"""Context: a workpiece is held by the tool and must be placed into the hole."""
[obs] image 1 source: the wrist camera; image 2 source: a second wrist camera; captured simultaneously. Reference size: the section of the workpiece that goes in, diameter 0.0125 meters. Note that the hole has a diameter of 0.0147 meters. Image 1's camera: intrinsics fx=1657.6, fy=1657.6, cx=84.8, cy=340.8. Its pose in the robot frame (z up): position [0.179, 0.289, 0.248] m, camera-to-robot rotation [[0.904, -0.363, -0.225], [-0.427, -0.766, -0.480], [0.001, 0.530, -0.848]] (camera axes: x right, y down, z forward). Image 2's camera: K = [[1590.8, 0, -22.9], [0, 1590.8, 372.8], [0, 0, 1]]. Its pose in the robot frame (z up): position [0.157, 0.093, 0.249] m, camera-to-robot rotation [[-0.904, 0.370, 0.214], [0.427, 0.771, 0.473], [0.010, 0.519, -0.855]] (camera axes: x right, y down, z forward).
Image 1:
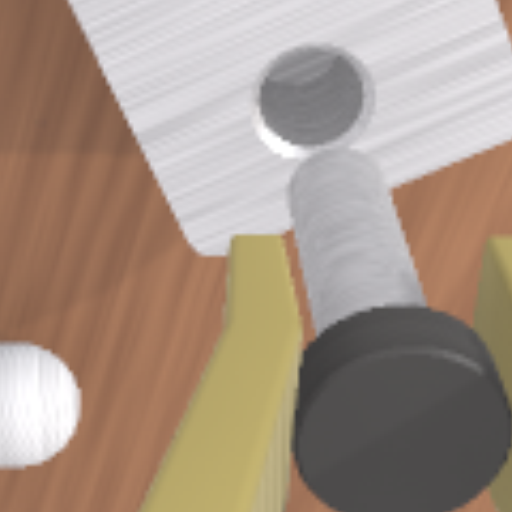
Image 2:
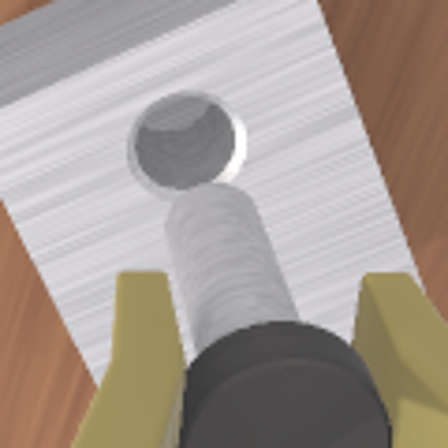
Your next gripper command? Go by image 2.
It's lined up and straight, so guide it straight in.
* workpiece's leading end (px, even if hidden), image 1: x=335, y=187
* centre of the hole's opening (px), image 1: x=312, y=103
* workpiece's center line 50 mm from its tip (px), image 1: x=396, y=413
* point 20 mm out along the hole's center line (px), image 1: x=330, y=166
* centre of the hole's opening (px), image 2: x=186, y=147
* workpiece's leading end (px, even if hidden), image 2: x=210, y=221
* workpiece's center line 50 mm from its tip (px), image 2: x=277, y=426
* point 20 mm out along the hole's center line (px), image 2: x=204, y=206
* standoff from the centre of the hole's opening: 25.2 mm
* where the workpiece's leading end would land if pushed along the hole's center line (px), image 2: x=186, y=145
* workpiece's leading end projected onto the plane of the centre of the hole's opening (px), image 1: x=311, y=105
